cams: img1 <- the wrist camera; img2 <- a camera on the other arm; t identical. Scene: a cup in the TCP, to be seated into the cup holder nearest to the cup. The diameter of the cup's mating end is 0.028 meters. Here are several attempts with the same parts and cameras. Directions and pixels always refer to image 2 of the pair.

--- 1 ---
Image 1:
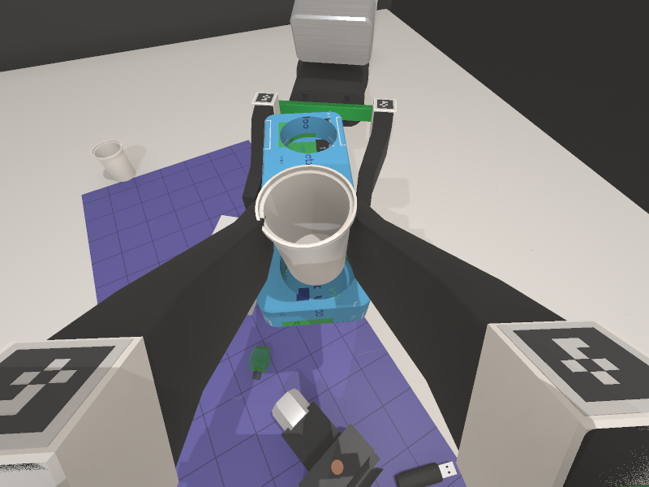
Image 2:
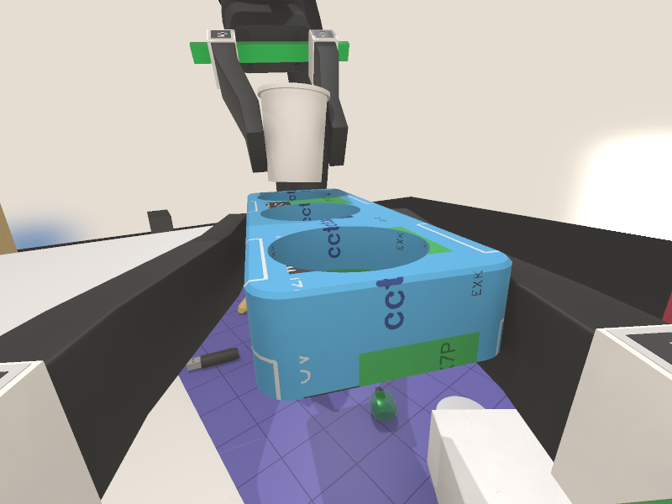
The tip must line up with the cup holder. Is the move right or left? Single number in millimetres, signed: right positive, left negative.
-1.0
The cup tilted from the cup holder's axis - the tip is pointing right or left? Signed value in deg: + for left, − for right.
3
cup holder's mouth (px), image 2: (294, 195)
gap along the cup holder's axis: 7.0 mm

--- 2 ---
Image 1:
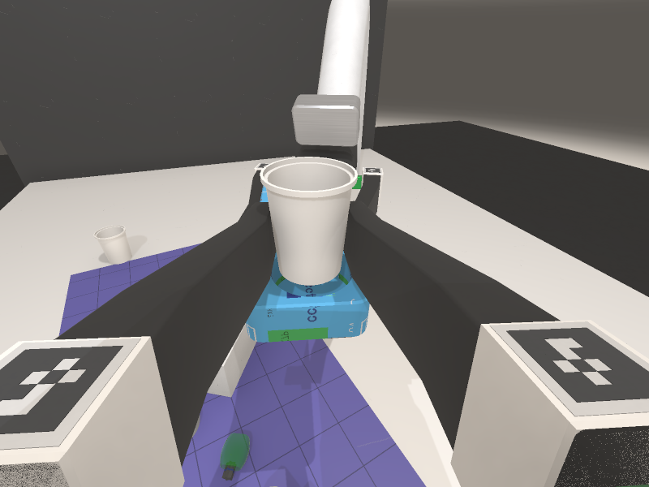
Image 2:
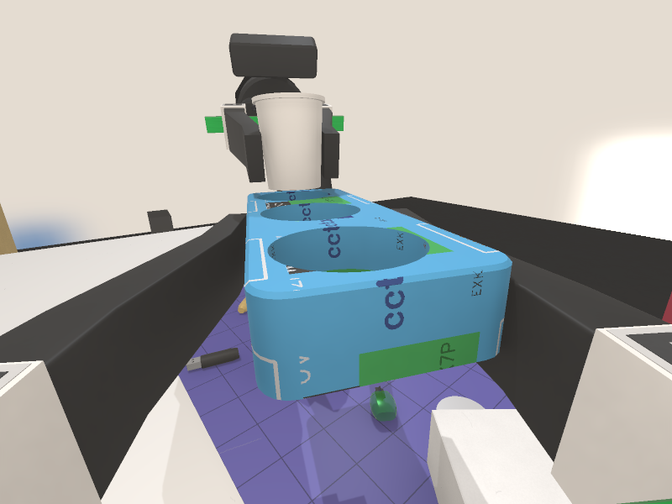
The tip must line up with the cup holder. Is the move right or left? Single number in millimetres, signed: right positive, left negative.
-0.7
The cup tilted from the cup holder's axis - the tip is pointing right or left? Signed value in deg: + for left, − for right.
0
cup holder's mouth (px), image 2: (294, 195)
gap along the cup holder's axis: 3.9 mm

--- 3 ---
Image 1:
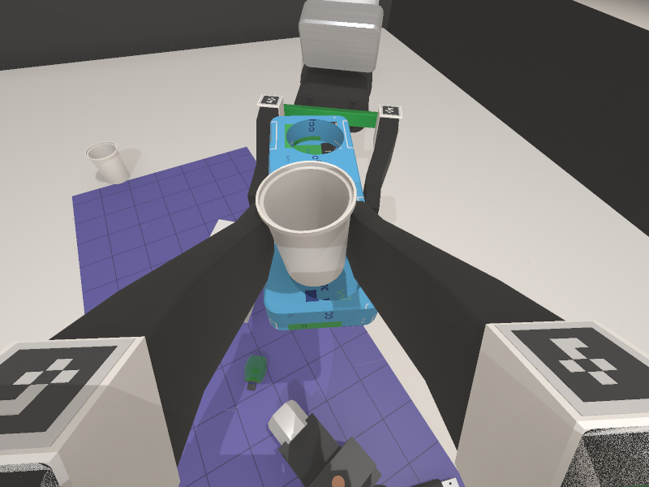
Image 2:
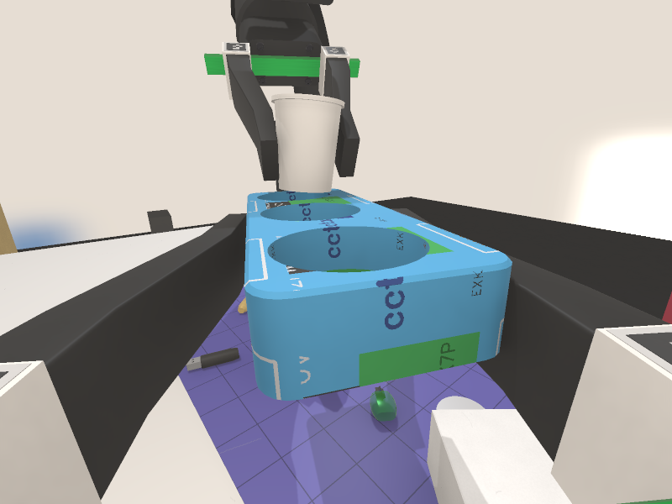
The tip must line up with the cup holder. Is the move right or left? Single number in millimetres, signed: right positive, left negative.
-6.2
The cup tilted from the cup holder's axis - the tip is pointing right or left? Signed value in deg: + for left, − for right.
5
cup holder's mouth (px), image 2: (294, 195)
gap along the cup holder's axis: 2.9 mm
